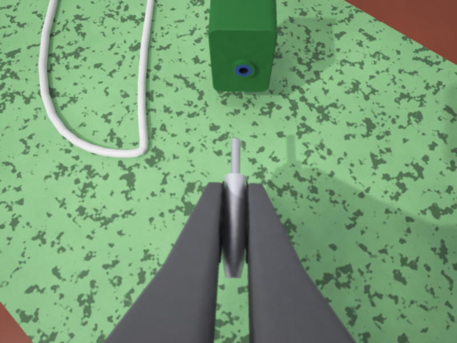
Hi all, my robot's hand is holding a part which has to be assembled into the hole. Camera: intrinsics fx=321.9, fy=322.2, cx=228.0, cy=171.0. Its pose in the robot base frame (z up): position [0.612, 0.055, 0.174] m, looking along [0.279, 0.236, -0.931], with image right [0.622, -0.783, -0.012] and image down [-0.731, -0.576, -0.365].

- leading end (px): [236, 139]
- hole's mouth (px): [243, 70]
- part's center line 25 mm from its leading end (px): [234, 192]
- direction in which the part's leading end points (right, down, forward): [0.03, -0.93, 0.36]
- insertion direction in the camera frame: [0.03, -0.93, 0.36]
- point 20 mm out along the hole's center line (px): [243, 105]
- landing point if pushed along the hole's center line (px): [237, 68]
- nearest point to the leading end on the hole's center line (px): [242, 141]
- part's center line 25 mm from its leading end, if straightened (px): [234, 192]
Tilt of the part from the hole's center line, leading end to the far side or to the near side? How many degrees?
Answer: 0°
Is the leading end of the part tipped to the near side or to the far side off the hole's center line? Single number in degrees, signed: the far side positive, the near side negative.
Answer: 0
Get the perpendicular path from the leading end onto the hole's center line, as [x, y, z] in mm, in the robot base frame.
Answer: [1.7, -2.3, -1.8]
